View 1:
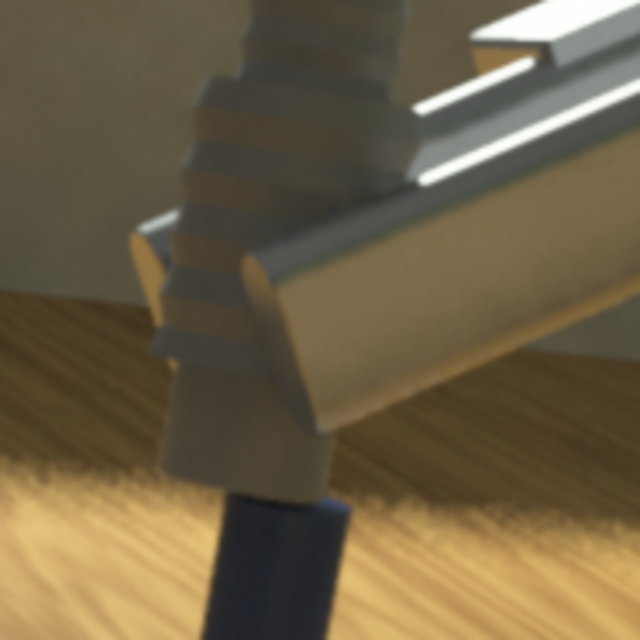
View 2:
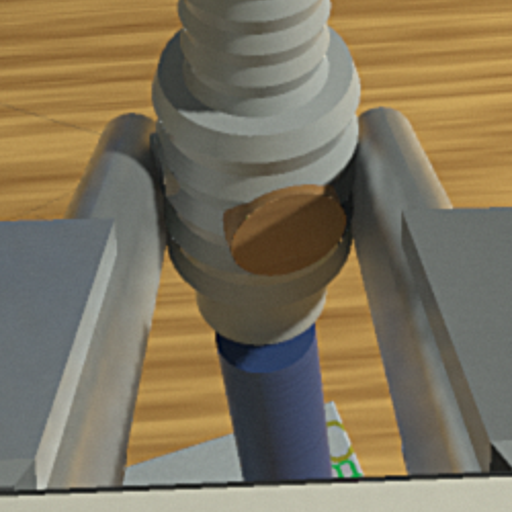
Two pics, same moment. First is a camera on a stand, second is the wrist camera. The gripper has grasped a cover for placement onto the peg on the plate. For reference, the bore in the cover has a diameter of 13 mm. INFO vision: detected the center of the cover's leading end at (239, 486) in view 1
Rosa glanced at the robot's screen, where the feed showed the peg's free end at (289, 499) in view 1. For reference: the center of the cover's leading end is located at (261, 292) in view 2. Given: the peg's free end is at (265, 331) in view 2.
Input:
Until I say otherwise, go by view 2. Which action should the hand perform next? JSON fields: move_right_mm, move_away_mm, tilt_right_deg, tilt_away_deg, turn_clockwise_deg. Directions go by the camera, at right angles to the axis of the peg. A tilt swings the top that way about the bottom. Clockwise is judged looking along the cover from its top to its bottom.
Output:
{"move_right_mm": -0.3, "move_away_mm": -5.7, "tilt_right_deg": -5, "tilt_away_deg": 3, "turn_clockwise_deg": 0}
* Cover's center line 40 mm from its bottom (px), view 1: (314, 83)
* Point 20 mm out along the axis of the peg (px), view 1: (325, 302)
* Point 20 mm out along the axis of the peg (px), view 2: (247, 222)
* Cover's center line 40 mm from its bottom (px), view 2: (255, 59)
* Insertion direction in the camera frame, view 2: [0.07, 0.75, 0.66]
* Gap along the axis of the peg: 0.9 mm
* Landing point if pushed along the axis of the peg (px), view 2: (261, 296)
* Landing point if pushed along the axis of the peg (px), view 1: (237, 495)

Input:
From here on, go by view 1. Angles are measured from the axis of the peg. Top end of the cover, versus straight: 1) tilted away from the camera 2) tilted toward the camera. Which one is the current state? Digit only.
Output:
1

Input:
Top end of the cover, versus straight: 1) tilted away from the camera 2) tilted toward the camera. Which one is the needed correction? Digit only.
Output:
2

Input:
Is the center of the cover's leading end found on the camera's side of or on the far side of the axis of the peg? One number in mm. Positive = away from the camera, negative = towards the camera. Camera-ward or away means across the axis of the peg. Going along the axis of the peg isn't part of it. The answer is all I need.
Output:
-2.6

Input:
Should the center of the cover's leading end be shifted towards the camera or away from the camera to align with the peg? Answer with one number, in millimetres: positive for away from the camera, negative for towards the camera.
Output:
2.6
